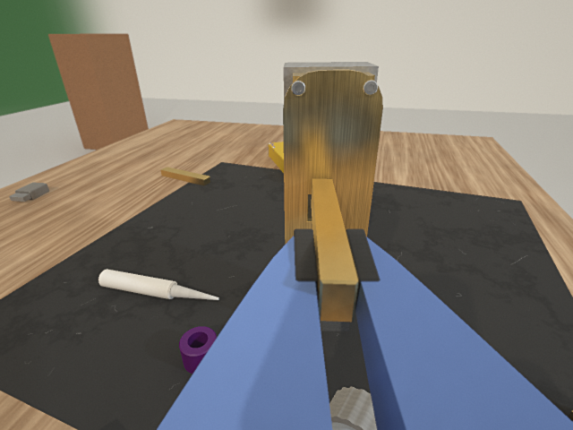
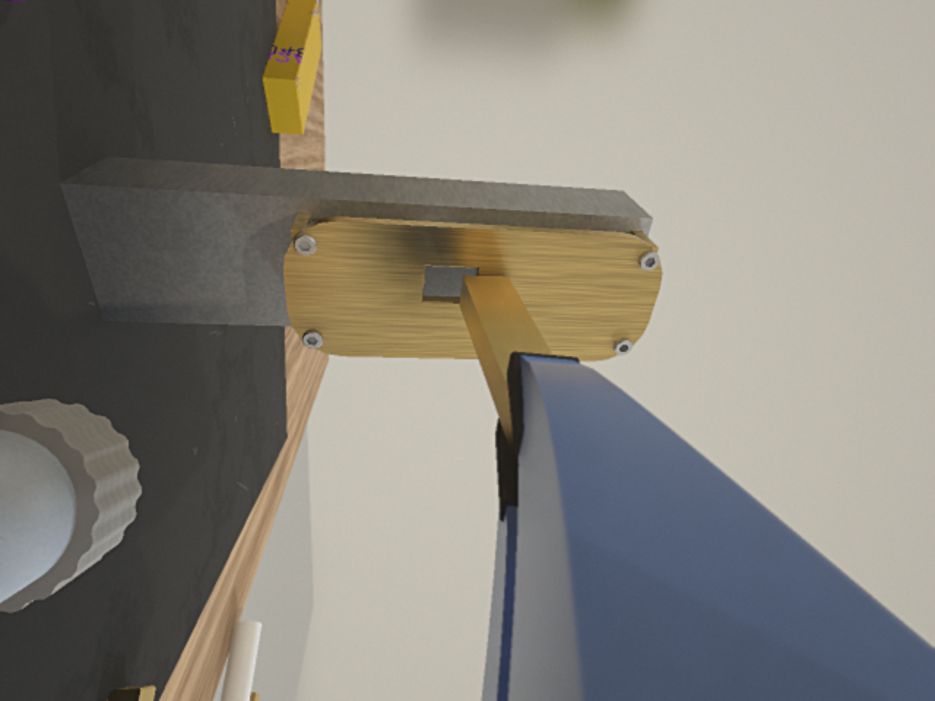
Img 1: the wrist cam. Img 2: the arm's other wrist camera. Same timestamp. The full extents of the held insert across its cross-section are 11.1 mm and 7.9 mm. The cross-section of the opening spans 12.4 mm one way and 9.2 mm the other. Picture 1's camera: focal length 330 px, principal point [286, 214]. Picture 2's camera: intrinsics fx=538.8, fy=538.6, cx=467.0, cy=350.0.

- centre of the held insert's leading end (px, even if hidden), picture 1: [321, 191]
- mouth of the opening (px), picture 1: [318, 208]
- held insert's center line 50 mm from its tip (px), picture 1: [330, 257]
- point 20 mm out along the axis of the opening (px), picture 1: [322, 234]
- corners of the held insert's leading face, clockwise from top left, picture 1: [313, 179], [330, 179], [329, 203], [312, 202]
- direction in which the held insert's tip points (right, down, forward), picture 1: [0.05, -0.41, 0.91]
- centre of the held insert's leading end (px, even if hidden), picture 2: [483, 290]
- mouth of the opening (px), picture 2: [449, 285]
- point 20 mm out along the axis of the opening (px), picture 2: [457, 328]
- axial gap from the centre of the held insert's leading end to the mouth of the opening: 0.06 cm
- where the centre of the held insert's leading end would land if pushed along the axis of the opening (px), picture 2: [482, 288]
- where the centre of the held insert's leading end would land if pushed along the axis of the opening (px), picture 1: [321, 190]
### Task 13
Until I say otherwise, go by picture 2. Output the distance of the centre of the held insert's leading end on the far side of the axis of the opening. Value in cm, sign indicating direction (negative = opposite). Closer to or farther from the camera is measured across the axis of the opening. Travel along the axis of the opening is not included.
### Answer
0.29
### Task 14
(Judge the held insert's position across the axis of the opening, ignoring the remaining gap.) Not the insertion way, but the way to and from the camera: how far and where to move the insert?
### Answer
2.9 mm closer to the camera
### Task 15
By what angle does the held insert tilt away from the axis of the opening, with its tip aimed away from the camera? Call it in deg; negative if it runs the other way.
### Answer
0
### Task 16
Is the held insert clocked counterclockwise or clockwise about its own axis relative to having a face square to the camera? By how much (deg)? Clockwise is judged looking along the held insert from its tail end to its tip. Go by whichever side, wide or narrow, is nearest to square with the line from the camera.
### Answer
clockwise, 29°
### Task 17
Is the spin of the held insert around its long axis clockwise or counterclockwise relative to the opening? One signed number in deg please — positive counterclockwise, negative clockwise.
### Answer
-1
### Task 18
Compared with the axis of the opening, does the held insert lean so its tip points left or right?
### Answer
left
